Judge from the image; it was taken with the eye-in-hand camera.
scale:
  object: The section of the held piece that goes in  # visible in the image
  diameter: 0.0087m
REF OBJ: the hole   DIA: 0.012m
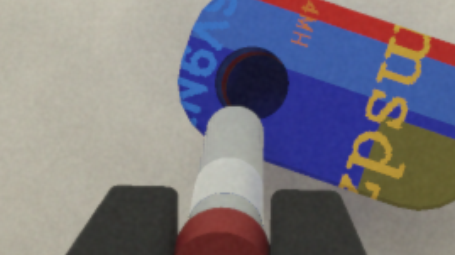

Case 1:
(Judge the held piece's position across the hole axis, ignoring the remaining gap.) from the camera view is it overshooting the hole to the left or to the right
to the left
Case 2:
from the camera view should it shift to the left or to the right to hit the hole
to the right
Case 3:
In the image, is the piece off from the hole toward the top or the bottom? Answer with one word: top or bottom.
bottom
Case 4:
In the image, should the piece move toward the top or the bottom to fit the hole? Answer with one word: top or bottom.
top
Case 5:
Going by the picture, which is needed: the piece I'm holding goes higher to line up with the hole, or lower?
higher
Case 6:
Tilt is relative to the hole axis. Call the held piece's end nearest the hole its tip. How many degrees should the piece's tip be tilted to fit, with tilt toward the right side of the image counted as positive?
2.3°
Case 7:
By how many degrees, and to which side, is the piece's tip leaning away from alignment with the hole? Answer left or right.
2.3 degrees, left
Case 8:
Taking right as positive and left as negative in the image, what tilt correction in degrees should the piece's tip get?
2.3°
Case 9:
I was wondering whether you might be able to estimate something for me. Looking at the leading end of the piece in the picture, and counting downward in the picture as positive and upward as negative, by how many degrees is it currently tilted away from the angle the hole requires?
-15.4°
